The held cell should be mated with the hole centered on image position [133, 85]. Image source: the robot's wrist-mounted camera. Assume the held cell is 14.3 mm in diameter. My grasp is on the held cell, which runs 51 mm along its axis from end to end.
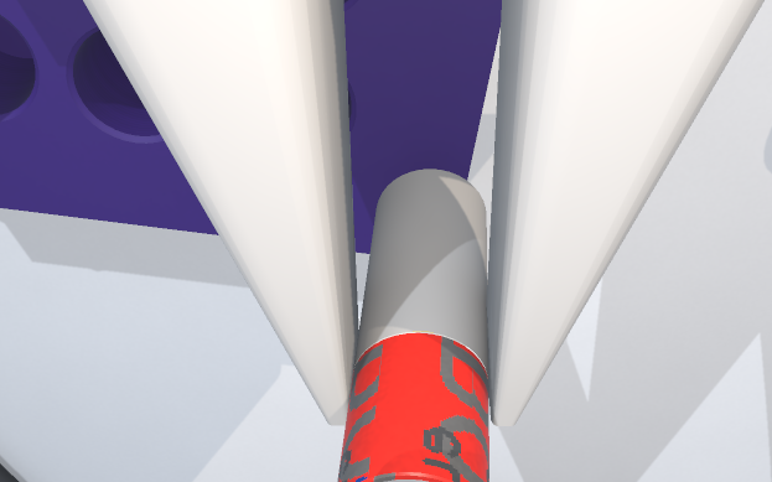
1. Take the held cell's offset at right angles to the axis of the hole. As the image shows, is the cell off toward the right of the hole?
Yes

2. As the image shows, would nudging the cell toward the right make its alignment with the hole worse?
Yes

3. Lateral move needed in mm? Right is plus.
-40 mm

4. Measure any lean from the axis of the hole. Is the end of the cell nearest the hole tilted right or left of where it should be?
right

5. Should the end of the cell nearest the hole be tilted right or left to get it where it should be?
left

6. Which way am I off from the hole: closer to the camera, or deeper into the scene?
Deeper into the scene.

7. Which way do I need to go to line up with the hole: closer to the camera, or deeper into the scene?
Closer to the camera.
